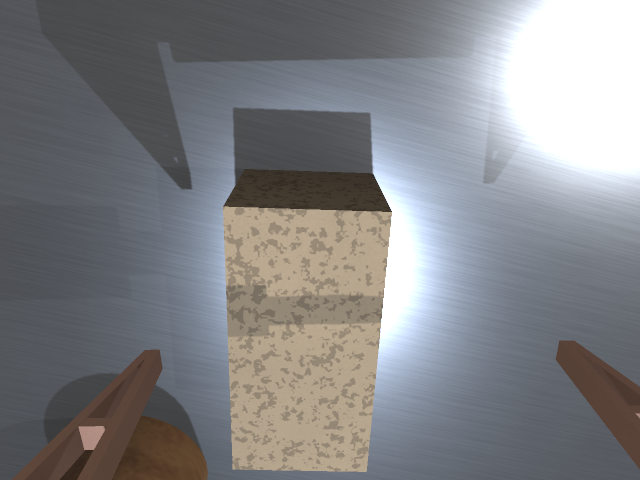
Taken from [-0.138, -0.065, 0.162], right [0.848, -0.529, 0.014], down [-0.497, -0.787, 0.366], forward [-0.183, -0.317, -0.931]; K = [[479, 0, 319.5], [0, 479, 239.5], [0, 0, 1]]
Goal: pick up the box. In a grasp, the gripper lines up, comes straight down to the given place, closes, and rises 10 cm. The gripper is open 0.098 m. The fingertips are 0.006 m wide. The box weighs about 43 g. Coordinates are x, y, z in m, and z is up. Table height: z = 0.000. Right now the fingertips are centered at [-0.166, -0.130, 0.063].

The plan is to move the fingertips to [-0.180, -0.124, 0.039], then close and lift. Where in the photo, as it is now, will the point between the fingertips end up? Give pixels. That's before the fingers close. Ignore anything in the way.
[300, 316]

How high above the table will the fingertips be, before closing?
0.039 m

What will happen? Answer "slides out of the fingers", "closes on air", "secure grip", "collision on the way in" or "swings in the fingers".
secure grip

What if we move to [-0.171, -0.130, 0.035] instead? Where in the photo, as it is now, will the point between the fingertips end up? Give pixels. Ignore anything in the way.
[336, 308]
